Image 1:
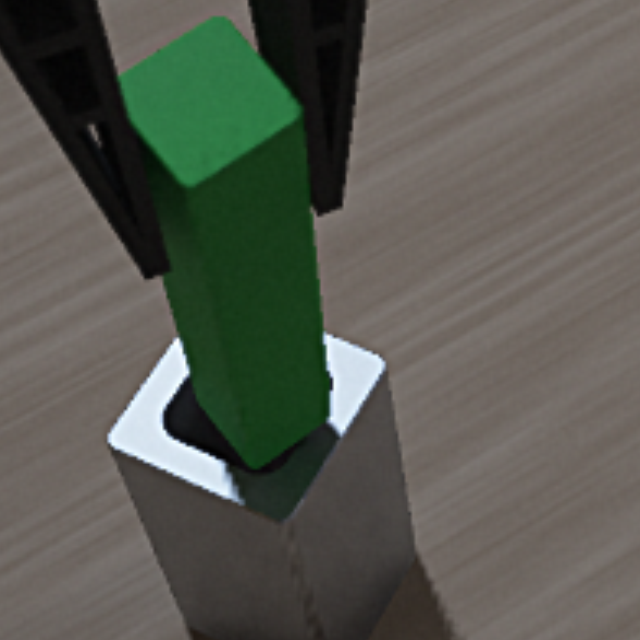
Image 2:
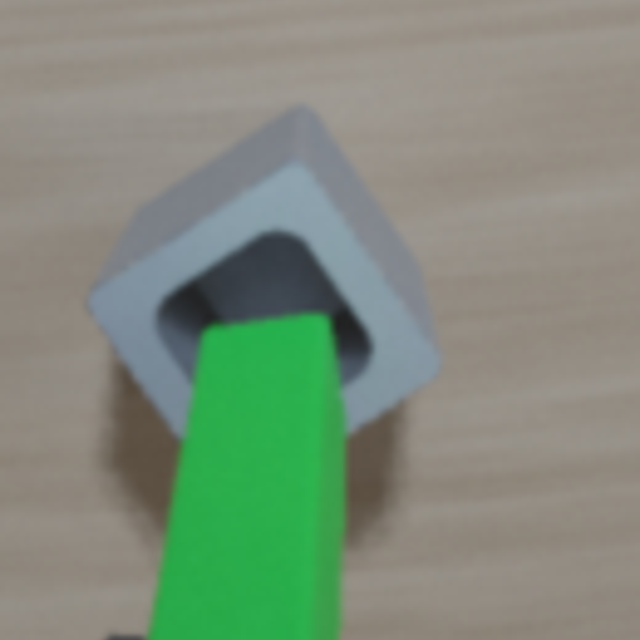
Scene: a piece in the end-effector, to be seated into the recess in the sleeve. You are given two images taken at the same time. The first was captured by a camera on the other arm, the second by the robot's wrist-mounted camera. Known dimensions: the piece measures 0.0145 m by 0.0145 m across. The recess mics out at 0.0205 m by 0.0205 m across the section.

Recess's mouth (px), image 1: [247, 400]
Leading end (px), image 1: [264, 405]
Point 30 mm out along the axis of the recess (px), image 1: [213, 280]
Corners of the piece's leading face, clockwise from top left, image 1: [192, 395], [275, 338], [336, 414], [253, 473]
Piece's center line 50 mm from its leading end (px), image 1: [235, 255]
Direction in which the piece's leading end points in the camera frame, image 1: [-0.09, 0.30, 0.95]
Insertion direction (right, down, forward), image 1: [0.00, 0.48, 0.88]
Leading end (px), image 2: [274, 377]
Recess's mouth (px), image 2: [263, 335]
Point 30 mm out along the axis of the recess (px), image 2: [255, 398]
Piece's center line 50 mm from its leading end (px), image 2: [251, 606]
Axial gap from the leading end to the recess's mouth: 3.7 mm
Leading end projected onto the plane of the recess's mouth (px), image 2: [275, 370]
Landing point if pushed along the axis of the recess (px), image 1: [268, 418]
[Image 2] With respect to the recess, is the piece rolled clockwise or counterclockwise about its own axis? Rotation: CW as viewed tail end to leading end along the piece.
Clockwise
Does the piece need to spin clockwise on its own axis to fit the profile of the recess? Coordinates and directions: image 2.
No
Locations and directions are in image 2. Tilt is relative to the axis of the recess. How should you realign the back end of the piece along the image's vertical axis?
Tilt it up
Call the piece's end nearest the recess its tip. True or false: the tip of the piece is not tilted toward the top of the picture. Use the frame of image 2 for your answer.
False
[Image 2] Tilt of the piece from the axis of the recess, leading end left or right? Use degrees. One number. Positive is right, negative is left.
1
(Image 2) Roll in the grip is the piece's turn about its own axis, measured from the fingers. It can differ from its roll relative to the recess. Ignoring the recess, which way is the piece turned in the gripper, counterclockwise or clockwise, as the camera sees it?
It's turned counterclockwise in the gripper.
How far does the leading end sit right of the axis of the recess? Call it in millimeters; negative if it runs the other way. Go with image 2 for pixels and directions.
1.3
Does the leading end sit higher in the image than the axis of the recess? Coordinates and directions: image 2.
No
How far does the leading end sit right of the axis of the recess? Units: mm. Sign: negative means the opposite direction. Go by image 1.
2.1
